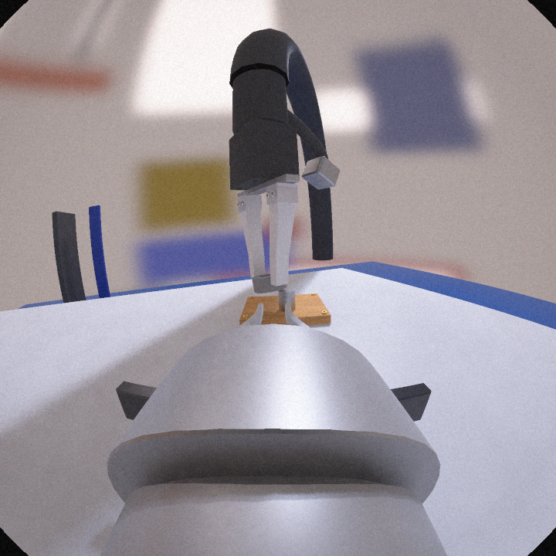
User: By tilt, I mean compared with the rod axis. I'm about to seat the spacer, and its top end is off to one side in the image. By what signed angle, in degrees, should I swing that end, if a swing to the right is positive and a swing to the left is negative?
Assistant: 8°

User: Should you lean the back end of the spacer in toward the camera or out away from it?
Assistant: toward

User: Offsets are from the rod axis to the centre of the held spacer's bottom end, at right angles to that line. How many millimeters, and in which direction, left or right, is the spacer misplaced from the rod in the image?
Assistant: 15.7 mm, left
